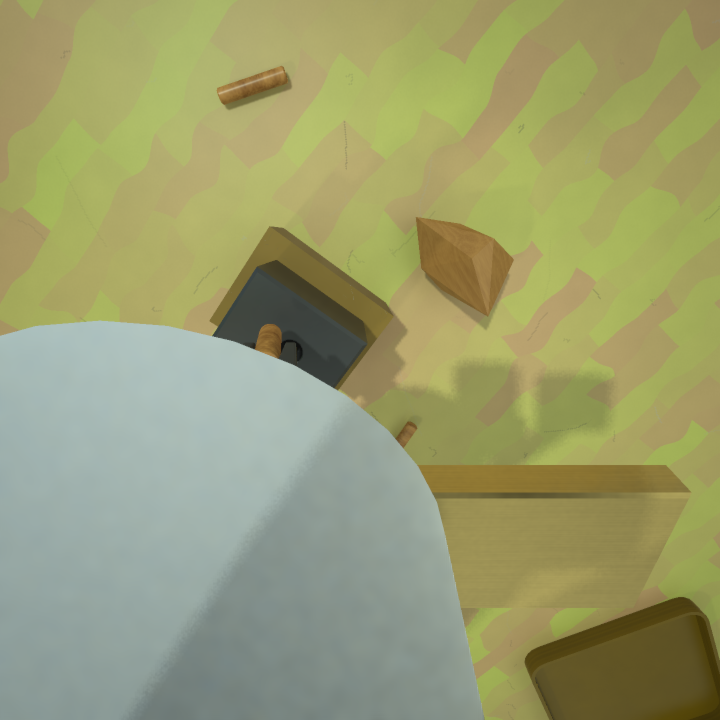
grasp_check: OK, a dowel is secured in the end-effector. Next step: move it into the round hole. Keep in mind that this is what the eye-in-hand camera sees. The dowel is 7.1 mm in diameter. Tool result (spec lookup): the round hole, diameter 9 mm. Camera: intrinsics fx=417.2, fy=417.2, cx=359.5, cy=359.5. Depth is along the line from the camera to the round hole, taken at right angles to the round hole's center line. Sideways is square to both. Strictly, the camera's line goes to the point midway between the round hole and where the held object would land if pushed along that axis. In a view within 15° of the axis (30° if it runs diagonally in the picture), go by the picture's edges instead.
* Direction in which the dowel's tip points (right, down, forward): [-0.16, -0.30, 0.94]
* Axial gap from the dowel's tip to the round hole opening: 12.2 mm
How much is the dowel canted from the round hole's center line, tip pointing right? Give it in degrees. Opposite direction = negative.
-7
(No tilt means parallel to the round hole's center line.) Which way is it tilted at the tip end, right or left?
left
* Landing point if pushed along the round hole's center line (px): (276, 326)
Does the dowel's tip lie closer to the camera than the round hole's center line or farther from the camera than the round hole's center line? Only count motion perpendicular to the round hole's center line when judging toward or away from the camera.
Closer
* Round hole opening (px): (289, 352)
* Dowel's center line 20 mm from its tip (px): (267, 351)
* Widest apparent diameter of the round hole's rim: 25 px
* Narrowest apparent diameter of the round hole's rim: 24 px
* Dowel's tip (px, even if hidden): (270, 334)
